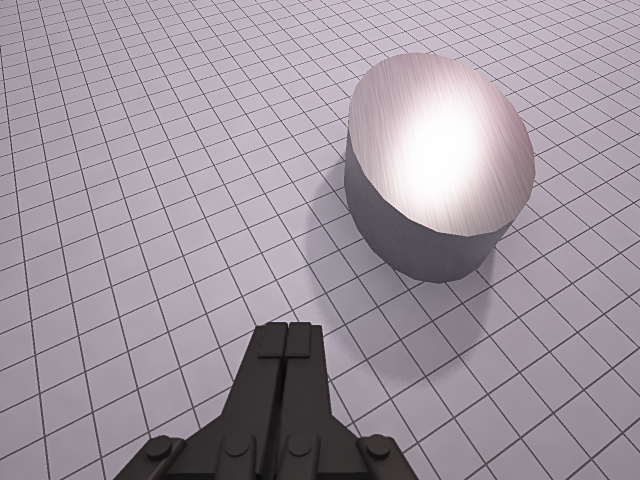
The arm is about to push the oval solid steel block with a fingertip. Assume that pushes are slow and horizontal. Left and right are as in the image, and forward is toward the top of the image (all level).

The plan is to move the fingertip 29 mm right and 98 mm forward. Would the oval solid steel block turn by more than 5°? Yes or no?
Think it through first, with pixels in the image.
The push goes from (289, 349) to (359, 142).
In the image, it goes mostly up.
The center of mass is at (426, 156). Projected to the push's height, it's at (431, 140).
The push's line passes left of the center of mass.
Pushing up, left of the center of mass, turns it clockwise.
Answer: Yes

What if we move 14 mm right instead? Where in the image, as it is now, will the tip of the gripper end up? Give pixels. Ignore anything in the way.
(333, 349)

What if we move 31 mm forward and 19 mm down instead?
(296, 287)

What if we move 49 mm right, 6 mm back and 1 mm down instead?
(443, 369)

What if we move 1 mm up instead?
(289, 349)

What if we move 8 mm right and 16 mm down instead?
(314, 362)
